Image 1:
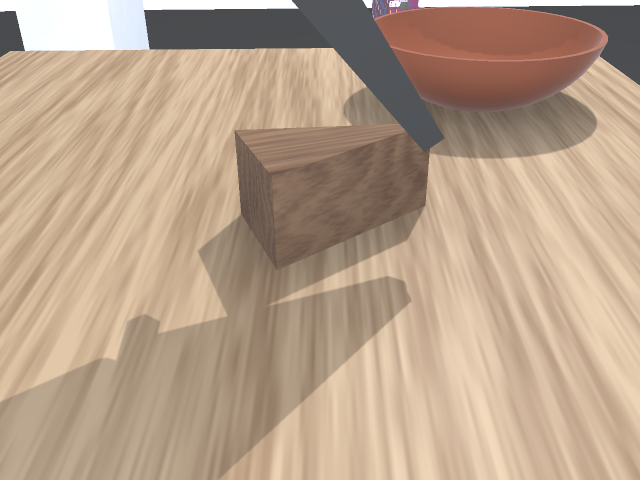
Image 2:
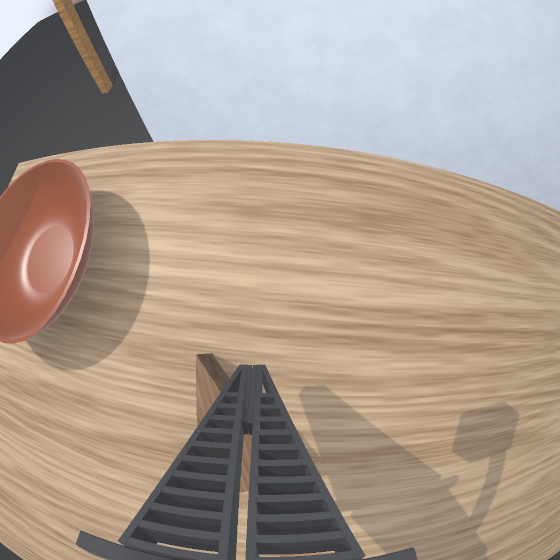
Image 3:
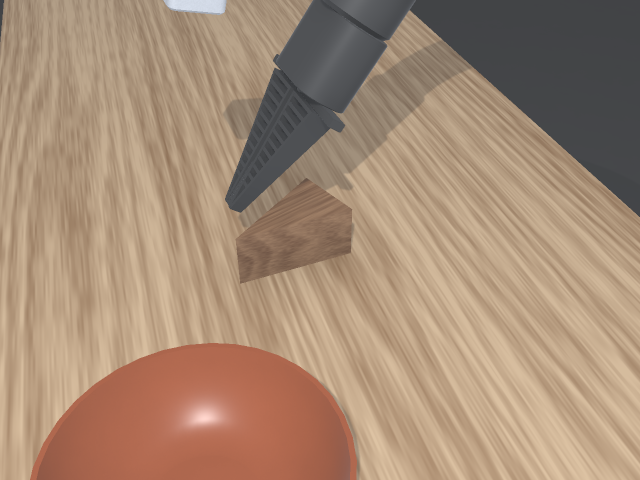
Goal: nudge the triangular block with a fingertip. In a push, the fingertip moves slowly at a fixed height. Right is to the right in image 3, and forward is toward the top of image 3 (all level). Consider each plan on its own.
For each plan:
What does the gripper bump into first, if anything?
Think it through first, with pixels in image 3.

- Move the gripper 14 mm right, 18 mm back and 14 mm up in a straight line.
Path of the gripper's tip: [232, 205] to [248, 205]
Height above the table: 46 mm to 60 mm
Nothing is in the way.
Answer: Nothing

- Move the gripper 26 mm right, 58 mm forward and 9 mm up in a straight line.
Path of the gripper's tip: [232, 205] to [273, 150]
Height above the table: 46 mm to 54 mm
Nothing is in the way.
Answer: Nothing
